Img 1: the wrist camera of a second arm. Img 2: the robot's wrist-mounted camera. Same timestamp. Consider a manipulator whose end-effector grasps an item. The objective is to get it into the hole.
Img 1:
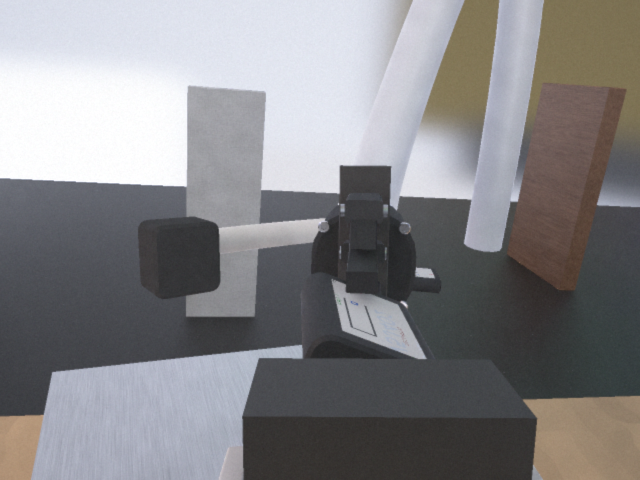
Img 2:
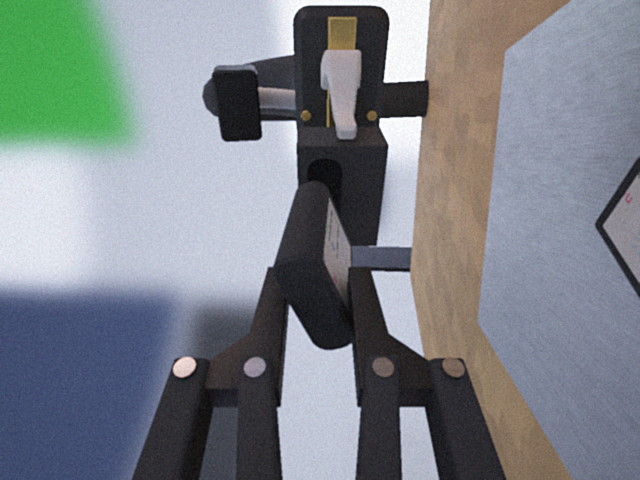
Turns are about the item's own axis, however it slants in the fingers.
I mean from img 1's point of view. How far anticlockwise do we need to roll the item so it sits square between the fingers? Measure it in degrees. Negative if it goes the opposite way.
+22
